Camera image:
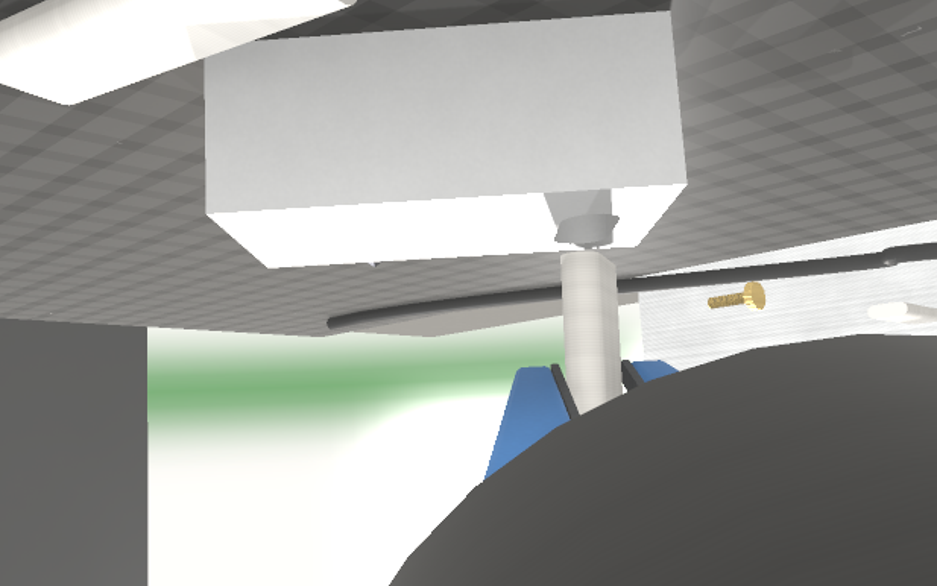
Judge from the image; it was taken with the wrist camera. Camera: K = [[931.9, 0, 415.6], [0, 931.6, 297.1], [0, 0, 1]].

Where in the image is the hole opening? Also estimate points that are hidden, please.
(585, 229)

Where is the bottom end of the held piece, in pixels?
(588, 261)

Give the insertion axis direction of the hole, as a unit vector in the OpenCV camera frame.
[-0.05, -0.99, 0.16]

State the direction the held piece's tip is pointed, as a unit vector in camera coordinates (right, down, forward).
[-0.02, -0.99, 0.16]

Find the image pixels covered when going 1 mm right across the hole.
6.1

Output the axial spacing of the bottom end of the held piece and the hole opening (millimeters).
3.0 mm

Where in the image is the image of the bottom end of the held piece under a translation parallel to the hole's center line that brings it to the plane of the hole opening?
(587, 245)

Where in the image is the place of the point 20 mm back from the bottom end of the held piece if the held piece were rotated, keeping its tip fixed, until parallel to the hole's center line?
(597, 371)

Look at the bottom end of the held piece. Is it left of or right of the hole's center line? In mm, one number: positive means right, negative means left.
0.2

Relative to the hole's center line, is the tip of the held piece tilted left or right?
right

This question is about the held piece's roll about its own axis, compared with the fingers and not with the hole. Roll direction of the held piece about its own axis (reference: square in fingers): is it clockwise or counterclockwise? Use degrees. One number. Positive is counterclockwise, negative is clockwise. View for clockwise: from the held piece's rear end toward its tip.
20.7

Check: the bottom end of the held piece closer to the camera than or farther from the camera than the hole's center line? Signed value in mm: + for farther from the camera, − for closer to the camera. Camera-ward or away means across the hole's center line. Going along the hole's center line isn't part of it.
12.9

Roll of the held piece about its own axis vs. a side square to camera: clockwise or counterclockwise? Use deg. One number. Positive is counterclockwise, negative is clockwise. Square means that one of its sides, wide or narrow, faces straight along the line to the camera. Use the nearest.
13.2

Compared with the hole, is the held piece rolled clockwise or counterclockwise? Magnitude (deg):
counterclockwise, 20.7°
